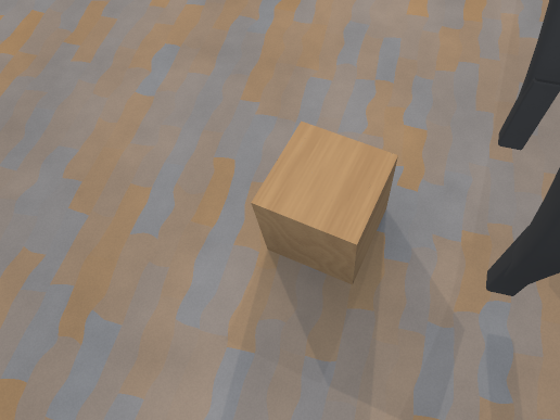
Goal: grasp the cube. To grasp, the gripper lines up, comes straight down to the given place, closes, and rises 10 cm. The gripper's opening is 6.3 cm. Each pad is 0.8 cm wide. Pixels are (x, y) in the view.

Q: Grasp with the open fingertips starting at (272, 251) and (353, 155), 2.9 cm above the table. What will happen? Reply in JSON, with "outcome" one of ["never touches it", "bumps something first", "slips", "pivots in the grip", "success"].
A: {"outcome": "success"}
